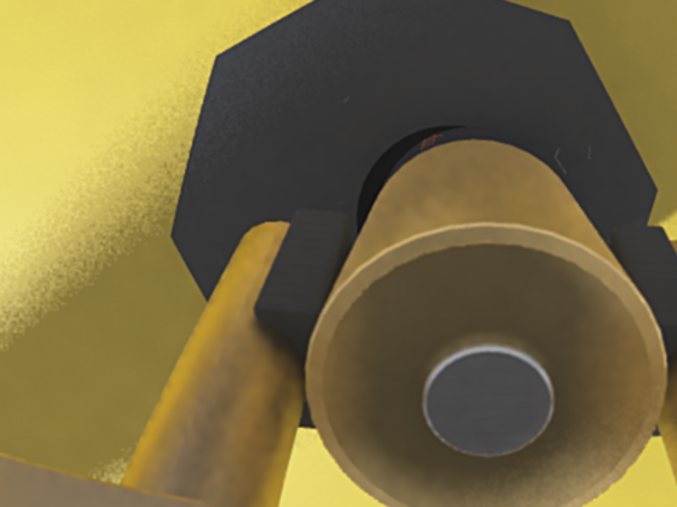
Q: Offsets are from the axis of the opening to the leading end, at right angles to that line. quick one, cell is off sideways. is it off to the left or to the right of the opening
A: to the right

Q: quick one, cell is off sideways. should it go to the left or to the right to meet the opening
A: to the left

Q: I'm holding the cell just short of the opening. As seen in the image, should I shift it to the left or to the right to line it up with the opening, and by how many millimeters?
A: To the left, 3.7 mm

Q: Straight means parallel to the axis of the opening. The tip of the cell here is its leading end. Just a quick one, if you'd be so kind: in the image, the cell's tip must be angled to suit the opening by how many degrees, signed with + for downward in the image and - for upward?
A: +5°

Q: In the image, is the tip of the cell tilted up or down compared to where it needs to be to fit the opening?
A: up

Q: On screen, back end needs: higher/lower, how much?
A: Higher, 5°
